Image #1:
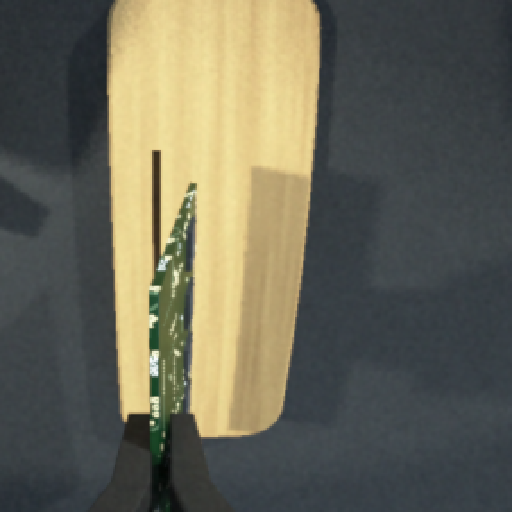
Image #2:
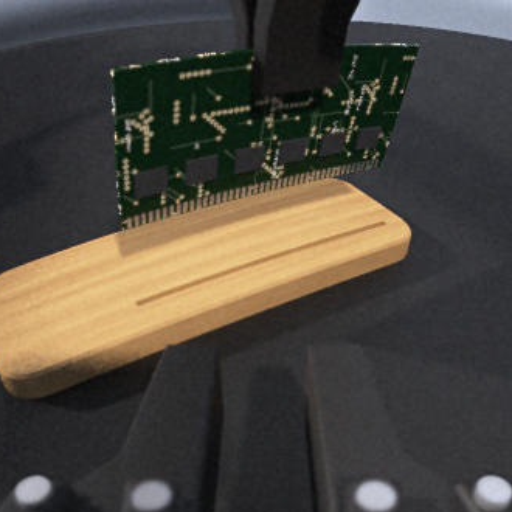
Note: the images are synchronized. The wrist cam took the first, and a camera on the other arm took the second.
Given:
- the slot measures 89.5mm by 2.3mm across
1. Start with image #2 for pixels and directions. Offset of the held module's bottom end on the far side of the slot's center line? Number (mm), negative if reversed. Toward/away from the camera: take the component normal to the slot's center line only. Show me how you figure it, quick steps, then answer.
Image #2: leading end at (266, 190), slot at (275, 256)
Image #1: leading end at (189, 349), slot at (157, 306)
Let g be the gap along the axis, d the offset away from image #2's camera, and s the offset to the right in image #2
s ≈ -3.4 mm
In image #2 it looks 19.4 mm out along the axis: 0.82 g + 0.57 d + 0.01 s = 19.4
In image #1 it looks 8.1 mm across the axis (right is positive): 0.85 d - 0.53 s = 8.1
Solving: g = 18.5 mm, d = 7.4 mm
Answer: +7.4
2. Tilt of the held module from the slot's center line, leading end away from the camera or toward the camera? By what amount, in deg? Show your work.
If it were straight, the held module would be seen about 63° from end-on
It's seen about 55° from end-on
Its back end leans 63 - 55 = 8° toward the camera, so its leading end points away from the camera
Answer: 8° away
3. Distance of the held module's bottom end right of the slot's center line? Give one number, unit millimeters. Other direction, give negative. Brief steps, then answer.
Leading end at (266, 190), slot at (275, 256)
Gap along the axis ≈ 18.5 mm
Pushed straight in, it lands at (265, 242)
Its miss has a component of 11.1 px left
Scale that way ≈ 3.26 px/mm
Offset = 11.1 / 3.26 = 3.4 mm
Answer: -3.4
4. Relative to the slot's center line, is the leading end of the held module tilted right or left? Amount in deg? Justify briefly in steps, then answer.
Leading end at (266, 190)
30 mm back along its center line: (281, 100)
If it were straight, that would be at (269, 93)
The difference has a component of 12.4 px right
At about 3.84 px/mm, that's 12.4 / 3.84 = 3.2 mm
Its back end leans asin(3.2 / 30) = 6° that way, so its leading end points left
Answer: 6° left
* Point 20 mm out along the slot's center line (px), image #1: (156, 349)
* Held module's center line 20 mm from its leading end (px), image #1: (177, 402)
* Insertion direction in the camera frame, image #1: [0.00, -0.30, 0.96]
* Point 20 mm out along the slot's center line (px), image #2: (278, 198)
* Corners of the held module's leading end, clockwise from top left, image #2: (128, 225), (373, 165), (376, 168), (130, 229)
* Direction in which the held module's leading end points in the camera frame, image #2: [-0.13, 0.56, 0.82]
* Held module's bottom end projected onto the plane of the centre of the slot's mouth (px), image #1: (186, 309)
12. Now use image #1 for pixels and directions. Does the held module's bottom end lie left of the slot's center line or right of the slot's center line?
Right
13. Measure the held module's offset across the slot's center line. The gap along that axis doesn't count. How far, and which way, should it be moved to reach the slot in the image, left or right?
8.1 mm left
